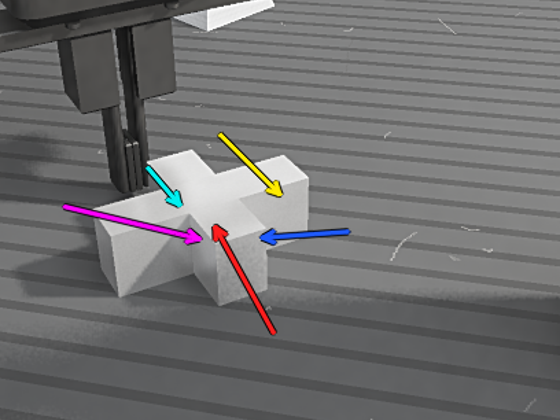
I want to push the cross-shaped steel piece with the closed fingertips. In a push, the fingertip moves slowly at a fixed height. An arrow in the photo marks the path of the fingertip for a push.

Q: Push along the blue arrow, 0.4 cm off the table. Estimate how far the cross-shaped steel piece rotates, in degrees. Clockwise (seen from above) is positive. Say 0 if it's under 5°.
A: -13
